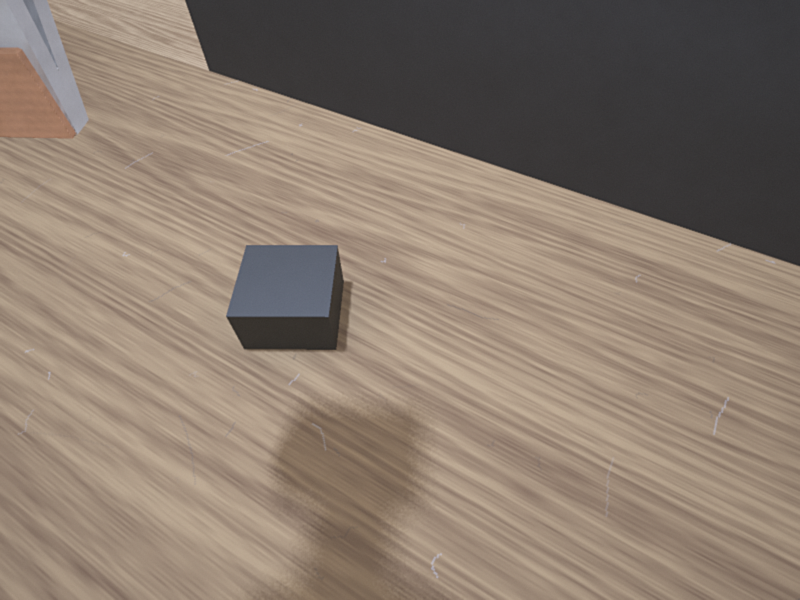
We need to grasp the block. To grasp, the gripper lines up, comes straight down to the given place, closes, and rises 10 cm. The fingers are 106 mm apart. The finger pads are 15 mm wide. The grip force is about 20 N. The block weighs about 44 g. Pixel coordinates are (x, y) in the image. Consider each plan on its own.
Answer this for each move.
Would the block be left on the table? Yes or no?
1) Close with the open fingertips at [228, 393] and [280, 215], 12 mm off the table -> No
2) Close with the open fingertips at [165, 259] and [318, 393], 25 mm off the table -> Yes
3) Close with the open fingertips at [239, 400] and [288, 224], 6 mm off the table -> No
